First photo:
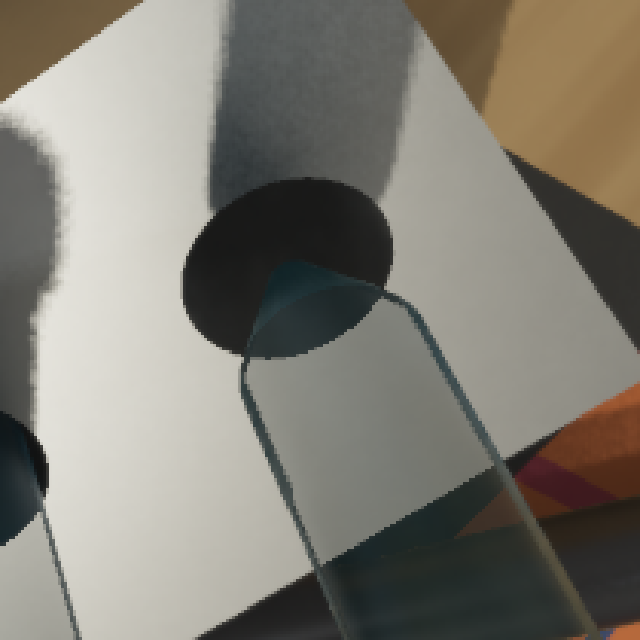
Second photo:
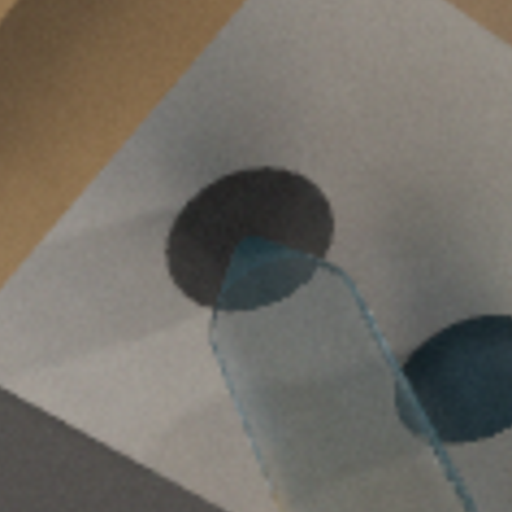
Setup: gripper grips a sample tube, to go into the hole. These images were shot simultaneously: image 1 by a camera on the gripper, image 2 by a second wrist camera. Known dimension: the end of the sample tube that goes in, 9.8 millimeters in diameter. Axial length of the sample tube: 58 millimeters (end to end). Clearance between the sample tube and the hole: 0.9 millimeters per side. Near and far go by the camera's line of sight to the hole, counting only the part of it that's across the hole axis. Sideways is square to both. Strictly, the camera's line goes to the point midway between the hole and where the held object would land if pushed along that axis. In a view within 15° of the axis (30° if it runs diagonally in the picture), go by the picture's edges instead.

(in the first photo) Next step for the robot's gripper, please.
It's lined up and straight, so push it straight in.
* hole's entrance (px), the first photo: (286, 270)
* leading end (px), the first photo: (291, 279)
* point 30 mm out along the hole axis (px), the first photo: (451, 609)
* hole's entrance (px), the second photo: (249, 241)
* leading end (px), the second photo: (251, 251)
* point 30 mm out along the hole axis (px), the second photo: (380, 510)
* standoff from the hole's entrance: 1 mm
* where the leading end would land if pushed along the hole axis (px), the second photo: (247, 242)
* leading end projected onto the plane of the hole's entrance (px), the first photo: (286, 268)
